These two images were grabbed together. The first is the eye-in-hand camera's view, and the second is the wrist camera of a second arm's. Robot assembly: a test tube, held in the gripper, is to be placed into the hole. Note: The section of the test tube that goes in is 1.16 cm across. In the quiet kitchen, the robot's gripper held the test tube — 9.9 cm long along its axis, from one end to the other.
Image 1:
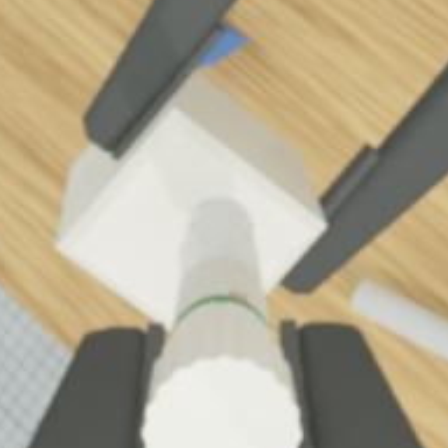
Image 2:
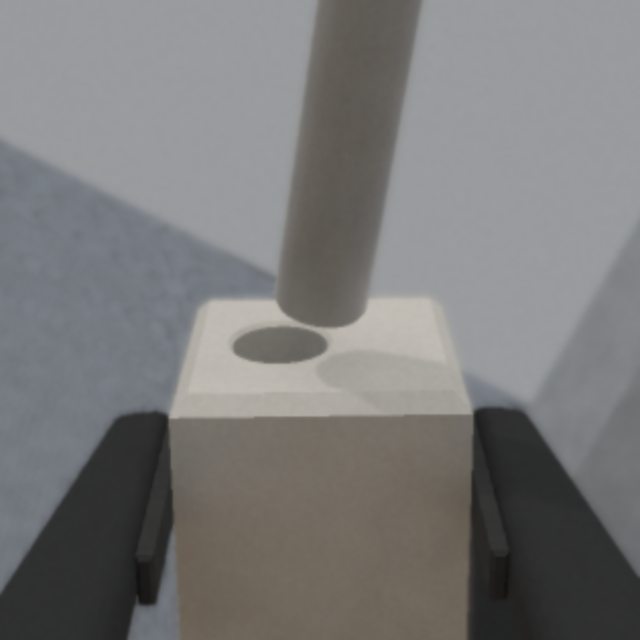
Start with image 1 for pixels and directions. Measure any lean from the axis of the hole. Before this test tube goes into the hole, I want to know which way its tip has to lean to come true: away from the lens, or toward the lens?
Toward the lens
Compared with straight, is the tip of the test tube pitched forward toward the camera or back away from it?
The tip is pitched back away from the camera.
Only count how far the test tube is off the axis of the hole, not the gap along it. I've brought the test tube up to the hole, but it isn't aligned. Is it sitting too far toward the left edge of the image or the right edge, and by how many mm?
The right edge, 1.4 mm
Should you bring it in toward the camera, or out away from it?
Out away from it
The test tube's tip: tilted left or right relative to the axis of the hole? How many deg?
right, 2°
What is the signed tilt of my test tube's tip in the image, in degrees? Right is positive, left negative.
2°
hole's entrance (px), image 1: (215, 258)
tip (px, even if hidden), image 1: (219, 228)
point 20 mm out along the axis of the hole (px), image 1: (221, 305)
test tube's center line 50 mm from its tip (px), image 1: (220, 302)
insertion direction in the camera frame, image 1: [-0.09, -0.21, 0.97]
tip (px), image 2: (319, 306)
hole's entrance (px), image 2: (280, 341)
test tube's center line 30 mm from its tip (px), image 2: (357, 72)
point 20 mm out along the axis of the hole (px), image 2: (277, 193)
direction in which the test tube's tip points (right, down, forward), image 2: [-0.15, 0.93, 0.35]
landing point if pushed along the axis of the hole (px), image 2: (320, 362)
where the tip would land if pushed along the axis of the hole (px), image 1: (217, 213)
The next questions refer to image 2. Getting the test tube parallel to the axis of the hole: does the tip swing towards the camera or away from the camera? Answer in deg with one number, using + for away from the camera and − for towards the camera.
-6
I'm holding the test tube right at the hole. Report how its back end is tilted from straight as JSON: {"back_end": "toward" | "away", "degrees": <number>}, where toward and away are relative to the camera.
{"back_end": "toward", "degrees": 6}
